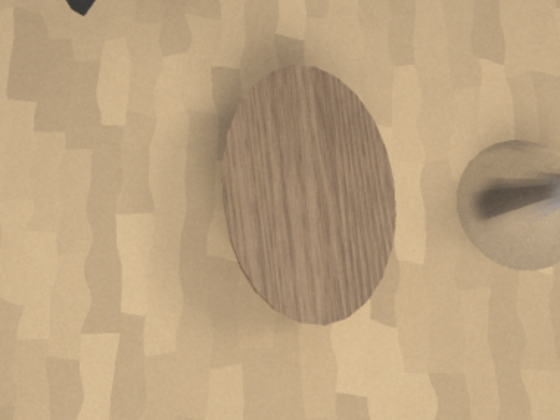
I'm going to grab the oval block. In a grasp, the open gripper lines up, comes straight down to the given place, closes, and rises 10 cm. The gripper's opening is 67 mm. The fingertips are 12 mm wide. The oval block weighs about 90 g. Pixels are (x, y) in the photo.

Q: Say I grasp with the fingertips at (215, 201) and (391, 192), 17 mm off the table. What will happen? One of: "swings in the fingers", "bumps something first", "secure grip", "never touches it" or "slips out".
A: secure grip
